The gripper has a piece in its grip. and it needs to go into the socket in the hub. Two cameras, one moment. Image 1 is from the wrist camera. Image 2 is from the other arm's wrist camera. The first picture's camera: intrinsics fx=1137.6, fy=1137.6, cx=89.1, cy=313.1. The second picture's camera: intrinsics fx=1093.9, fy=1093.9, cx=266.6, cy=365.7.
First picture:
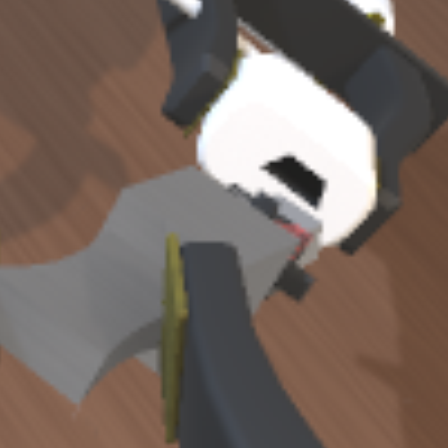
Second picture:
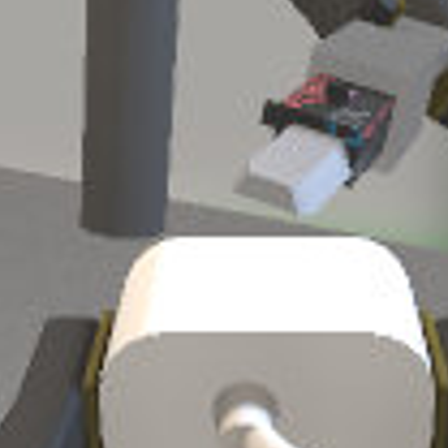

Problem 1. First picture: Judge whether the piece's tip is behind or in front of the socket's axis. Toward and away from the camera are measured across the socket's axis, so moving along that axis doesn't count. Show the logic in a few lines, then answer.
The first picture: tip at (297, 219), socket at (298, 178)
The second picture: tip at (267, 191), socket at (249, 301)
Let g be the gap along the axis, d the offset away from the first picture's camera, and s the offset to the right in the first picture
s ≈ 0.4 mm
In the first picture it looks 6.4 mm out along the axis: 0.39 g + 0.92 d = 6.4
In the second picture it looks 15.1 mm out along the axis: 0.45 g - 0.75 d + 0.5 s = 15.1
Solving: g = 26.2 mm, d = -4.1 mm
=> In front
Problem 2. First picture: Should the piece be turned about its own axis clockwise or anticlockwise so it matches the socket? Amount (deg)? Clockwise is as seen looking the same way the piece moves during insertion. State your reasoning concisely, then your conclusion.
Across its tip, its midline runs from (273, 203) to (321, 236)
Matched to the socket, that would run from (276, 198) to (318, 240)
So it's rolled about 10° anticlockwise
=> 10° clockwise
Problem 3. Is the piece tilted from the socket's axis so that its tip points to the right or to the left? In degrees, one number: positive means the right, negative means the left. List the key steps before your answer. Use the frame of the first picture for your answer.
Tip at (297, 219)
50 mm back along its center line: (167, 276)
If it were straight, that would be at (282, 395)
The difference has a component of 123.5 px to the left
At about 8.47 px/mm, that's 123.5 / 8.47 = 14.6 mm
Its tail end leans asin(14.6 / 50) = 17° that way, so its tip points to the right
=> 17
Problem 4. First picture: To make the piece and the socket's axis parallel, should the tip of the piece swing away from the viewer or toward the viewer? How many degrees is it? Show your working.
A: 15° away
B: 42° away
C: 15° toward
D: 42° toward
Tip at (297, 219)
50 mm back along its center line: (167, 276)
If it were straight, that would be at (282, 395)
The difference has a component of 91.7 px toward the viewer
At about 7.24 px/mm, that's 91.7 / 7.24 = 12.7 mm
Its tail end leans asin(12.7 / 50) = 15° that way, so its tip points away from the viewer
=> C
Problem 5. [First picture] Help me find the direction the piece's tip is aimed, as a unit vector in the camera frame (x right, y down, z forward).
[0.46, -0.21, 0.86]
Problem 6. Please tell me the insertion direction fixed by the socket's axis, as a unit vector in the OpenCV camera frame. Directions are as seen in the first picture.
[0.19, -0.49, 0.85]
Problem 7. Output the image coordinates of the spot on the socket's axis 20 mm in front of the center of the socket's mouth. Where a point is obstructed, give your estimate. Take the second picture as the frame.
(251, 234)
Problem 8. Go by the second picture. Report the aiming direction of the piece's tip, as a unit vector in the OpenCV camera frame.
[-0.38, 0.49, -0.78]
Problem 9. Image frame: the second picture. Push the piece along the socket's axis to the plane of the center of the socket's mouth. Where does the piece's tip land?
(267, 273)
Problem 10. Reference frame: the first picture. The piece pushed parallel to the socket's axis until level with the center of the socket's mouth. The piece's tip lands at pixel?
(302, 156)
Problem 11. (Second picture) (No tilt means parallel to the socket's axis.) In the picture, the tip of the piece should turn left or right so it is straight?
right
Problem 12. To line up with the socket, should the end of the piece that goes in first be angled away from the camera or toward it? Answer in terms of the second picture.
toward
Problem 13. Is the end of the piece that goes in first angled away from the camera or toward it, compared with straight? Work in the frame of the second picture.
away
